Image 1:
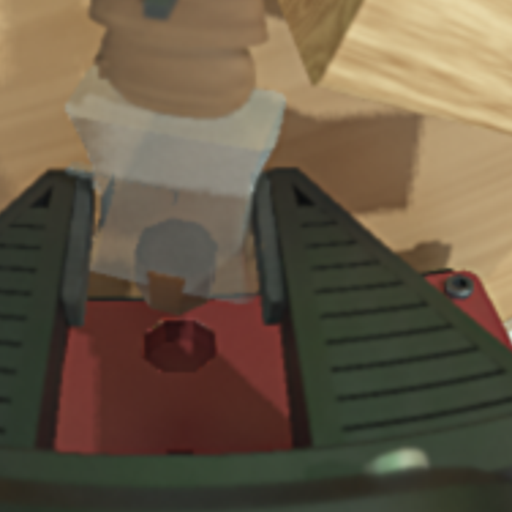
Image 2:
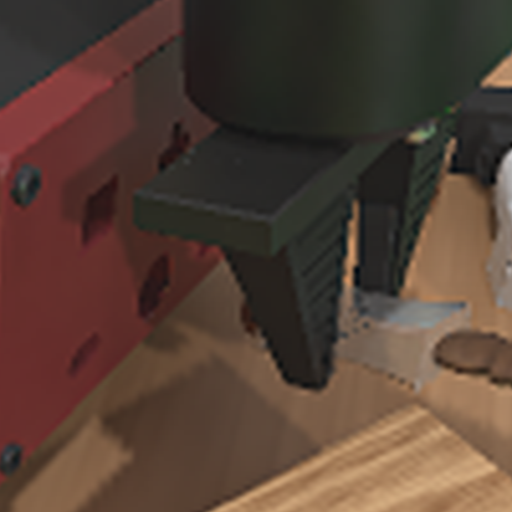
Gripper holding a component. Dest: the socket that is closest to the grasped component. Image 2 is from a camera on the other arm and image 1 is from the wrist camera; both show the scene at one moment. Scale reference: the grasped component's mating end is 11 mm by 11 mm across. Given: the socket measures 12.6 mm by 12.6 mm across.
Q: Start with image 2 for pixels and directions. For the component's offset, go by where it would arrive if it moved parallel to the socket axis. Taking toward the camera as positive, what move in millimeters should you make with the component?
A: -3 mm

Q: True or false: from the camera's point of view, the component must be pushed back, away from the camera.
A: True

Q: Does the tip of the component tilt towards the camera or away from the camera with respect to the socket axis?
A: away

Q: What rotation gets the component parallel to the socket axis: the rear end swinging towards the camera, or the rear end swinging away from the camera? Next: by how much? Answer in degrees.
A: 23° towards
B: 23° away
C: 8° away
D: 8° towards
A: C

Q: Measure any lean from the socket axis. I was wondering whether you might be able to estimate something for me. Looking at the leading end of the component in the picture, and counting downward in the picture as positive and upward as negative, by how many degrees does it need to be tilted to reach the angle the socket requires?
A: -7°
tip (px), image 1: [176, 285]
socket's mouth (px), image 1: [179, 344]
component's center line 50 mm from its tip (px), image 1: [175, 5]
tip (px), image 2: [254, 301]
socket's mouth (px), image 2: [154, 287]
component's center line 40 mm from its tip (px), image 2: [464, 350]
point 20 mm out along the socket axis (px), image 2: [247, 323]
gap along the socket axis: 20 mm
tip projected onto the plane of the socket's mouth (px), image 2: [157, 263]
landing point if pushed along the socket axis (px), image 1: [181, 367]

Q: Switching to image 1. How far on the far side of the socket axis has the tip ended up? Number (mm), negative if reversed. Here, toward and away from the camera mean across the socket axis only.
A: -5

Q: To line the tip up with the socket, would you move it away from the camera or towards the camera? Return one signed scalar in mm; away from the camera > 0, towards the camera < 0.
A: 5
